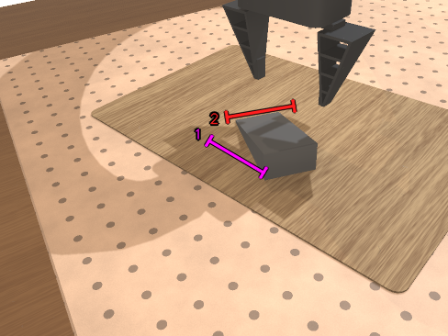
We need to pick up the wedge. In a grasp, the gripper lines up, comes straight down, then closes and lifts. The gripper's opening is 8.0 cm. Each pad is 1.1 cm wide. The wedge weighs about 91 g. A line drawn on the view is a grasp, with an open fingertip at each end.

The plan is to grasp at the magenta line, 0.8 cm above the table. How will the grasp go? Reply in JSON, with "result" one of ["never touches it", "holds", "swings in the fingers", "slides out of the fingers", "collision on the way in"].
{"result": "collision on the way in"}
